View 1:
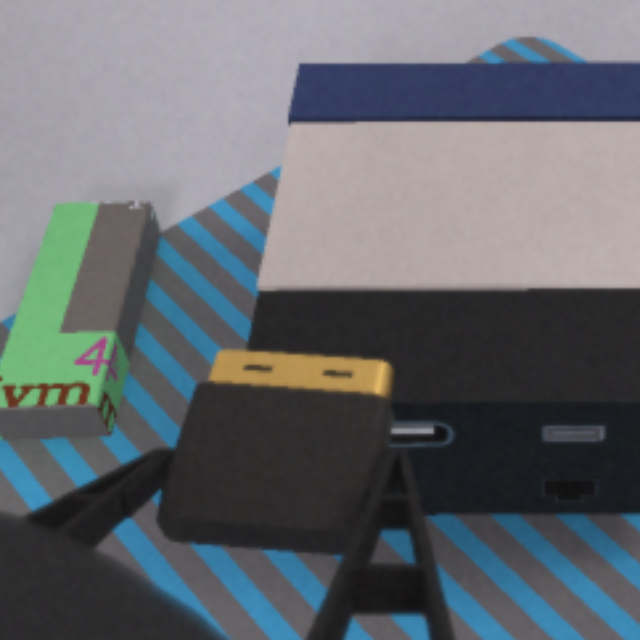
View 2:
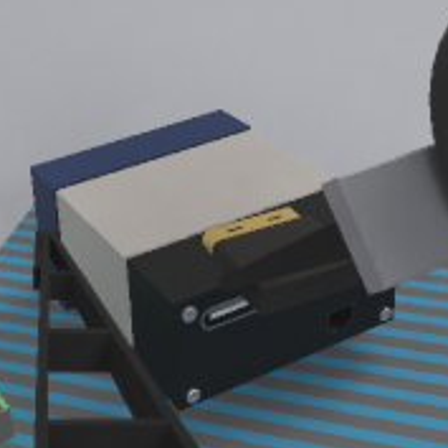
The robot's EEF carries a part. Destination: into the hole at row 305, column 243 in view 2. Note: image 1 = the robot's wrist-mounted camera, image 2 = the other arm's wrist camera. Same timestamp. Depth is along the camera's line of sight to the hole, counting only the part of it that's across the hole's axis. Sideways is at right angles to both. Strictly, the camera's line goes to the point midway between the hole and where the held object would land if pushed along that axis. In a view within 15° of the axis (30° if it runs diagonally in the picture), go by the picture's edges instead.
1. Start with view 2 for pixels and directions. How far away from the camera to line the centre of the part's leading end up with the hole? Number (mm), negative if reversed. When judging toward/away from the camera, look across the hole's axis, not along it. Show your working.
View 2: leading end at (248, 226), hole at (243, 305)
View 1: leading end at (305, 364), hole at (373, 434)
Let g be the gap along the axis, d the offset away from view 2's camera, and s the offset downward in view 2
s ≈ -21.8 mm
In view 2 it looks -14.6 mm out along the axis: 0.75 g + 0.66 d + 0.03 s = -14.6
In view 1 it looks -13.7 mm across the axis (right is positive): 0.76 d - 0.65 s = -13.7
Solving: g = 13.7 mm, d = -36.7 mm
=> 36.7
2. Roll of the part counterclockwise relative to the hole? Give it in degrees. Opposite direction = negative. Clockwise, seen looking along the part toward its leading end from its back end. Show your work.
Across its leading end, its midline runs from (202, 239) to (292, 214)
Matched to the hole, that would run from (202, 239) to (292, 214)
So it's rolled about 0°
=> 0
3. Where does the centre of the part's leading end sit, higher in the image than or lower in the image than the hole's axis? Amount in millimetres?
higher, 21.8 mm
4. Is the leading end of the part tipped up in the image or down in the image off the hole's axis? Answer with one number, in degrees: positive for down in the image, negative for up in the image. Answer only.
-6
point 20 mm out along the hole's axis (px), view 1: (365, 513)
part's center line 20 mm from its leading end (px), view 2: (282, 260)
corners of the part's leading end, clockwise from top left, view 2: (202, 230), (292, 205), (292, 223), (202, 248)
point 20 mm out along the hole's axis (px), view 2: (278, 336)
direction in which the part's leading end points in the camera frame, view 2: [-0.33, -0.39, 0.86]
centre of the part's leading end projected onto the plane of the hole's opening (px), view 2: (223, 209)
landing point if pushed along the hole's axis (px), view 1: (314, 309)
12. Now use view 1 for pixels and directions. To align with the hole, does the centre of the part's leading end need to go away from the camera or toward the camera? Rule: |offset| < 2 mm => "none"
away
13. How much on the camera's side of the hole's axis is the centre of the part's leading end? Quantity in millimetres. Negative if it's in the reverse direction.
39.8
